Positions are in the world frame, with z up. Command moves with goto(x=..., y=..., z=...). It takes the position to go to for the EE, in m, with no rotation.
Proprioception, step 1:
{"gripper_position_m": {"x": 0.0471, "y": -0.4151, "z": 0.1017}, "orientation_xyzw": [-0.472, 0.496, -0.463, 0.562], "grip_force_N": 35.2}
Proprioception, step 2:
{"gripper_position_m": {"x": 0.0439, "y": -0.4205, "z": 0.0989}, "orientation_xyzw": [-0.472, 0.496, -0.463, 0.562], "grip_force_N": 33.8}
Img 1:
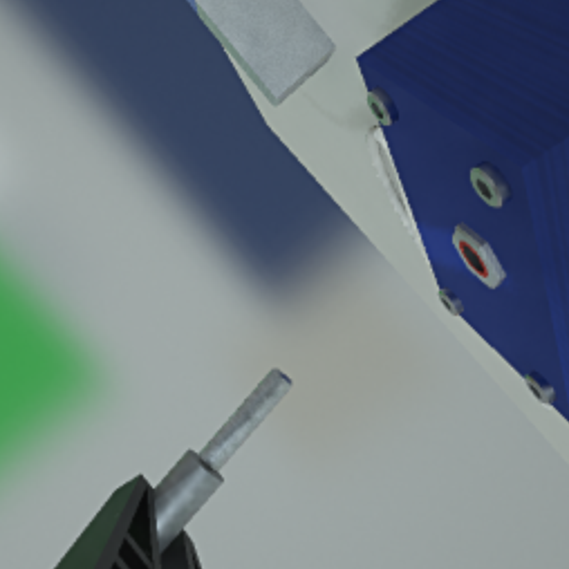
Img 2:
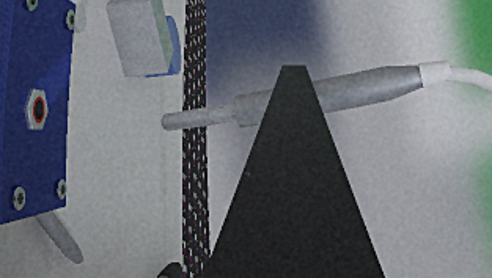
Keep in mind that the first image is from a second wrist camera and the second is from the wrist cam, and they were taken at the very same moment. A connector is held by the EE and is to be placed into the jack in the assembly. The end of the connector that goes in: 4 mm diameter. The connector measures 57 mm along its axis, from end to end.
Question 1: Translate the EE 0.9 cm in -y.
goto(x=0.0439, y=-0.4295, z=0.0989)

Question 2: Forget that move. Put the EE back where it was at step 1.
goto(x=0.0471, y=-0.4151, z=0.1017)
